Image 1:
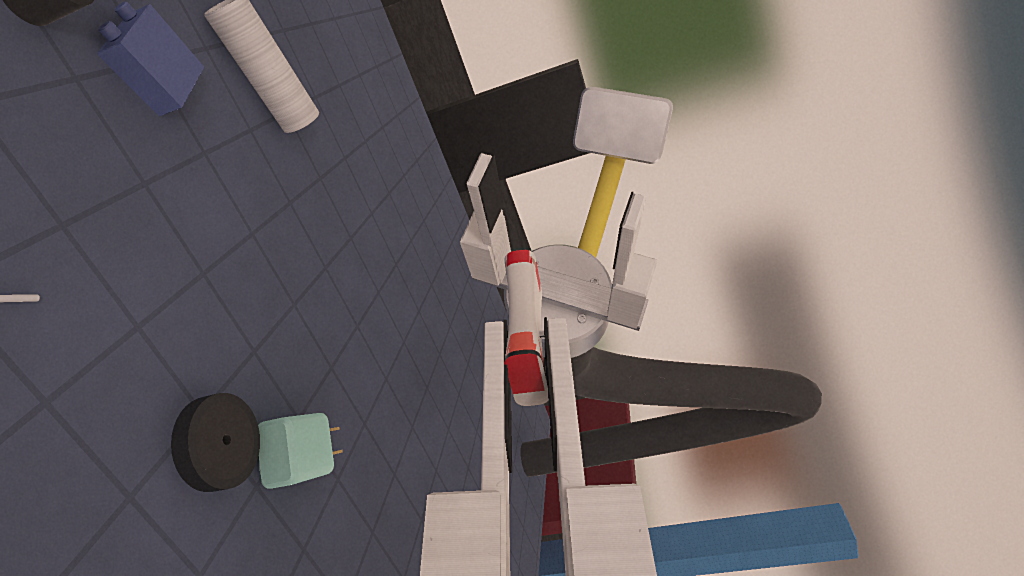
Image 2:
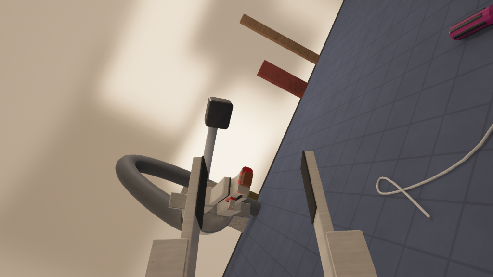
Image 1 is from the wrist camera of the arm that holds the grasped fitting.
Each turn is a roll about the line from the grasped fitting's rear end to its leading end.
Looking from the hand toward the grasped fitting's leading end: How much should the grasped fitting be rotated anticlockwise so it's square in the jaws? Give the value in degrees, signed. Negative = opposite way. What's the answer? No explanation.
-7
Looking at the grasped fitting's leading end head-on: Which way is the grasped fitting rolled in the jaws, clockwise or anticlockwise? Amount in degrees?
7 degrees clockwise
